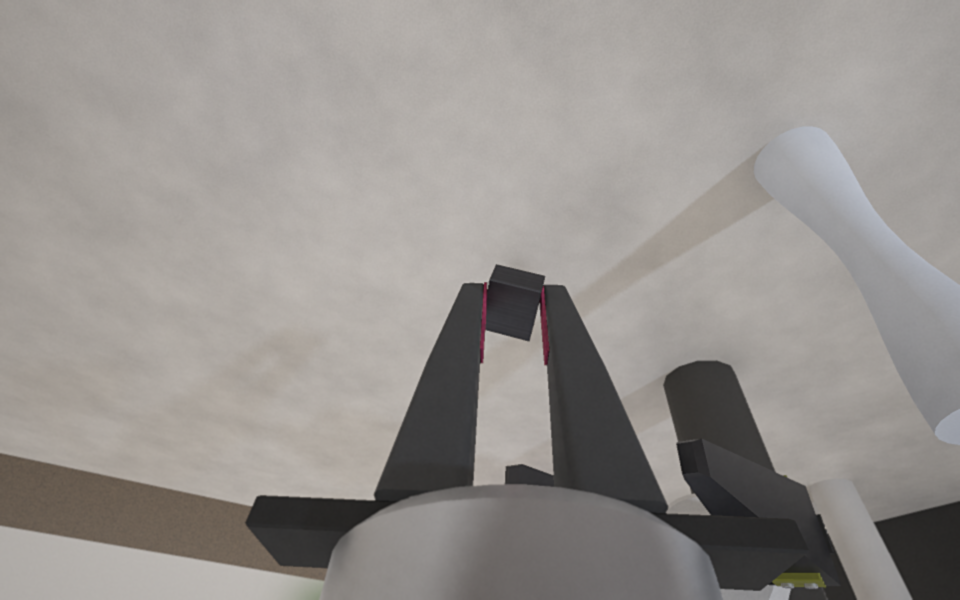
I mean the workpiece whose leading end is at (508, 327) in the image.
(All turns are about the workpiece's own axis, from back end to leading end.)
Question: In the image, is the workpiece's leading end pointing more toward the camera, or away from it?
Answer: Away

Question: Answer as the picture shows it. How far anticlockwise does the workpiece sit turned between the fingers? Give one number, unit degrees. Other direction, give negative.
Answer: -13

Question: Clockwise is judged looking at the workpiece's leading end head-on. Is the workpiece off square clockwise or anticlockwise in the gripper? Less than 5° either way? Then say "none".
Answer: Anticlockwise

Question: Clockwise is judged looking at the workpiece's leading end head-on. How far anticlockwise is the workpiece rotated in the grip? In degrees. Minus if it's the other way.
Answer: 13

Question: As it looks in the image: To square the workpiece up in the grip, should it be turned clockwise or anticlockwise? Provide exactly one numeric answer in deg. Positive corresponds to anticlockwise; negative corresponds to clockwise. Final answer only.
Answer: 13
